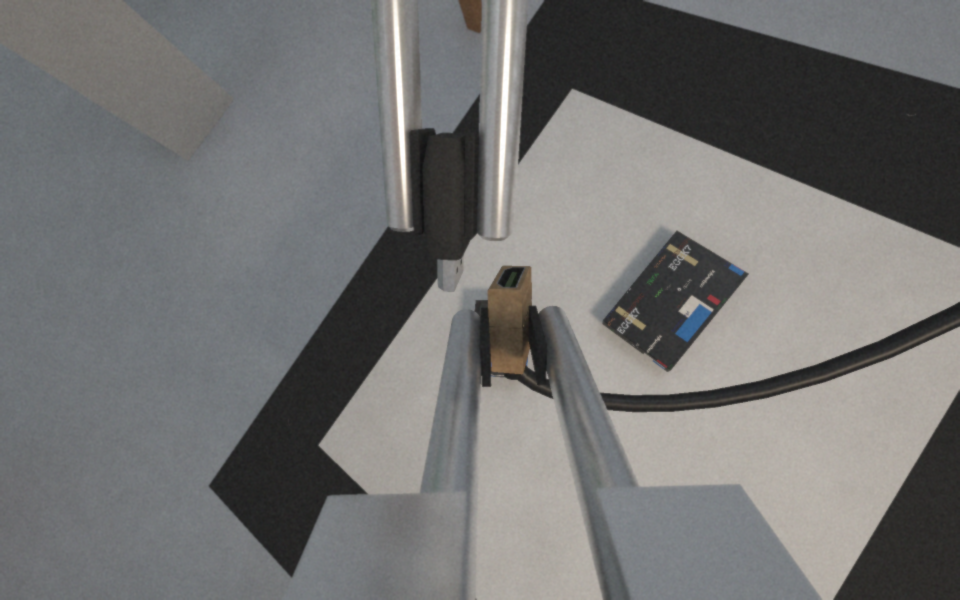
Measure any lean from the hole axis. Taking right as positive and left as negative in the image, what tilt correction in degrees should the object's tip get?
4.9°

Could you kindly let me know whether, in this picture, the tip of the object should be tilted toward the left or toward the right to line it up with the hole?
The tip should be tilted toward the right.

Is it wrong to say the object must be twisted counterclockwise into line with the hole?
Yes

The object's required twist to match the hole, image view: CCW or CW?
CW

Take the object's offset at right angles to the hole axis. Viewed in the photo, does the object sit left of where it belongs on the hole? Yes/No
Yes

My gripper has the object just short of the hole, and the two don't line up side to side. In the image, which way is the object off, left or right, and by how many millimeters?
Left, 15.5 mm

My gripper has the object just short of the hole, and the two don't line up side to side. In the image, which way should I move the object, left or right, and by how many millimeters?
Right, 15.5 mm

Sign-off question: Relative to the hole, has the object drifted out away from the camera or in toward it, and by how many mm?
In toward the camera, 1.4 mm

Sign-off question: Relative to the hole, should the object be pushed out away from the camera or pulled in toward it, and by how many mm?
Out away from the camera, 1.4 mm

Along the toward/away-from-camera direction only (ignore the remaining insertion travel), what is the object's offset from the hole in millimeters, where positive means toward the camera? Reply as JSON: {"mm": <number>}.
{"mm": 1.4}
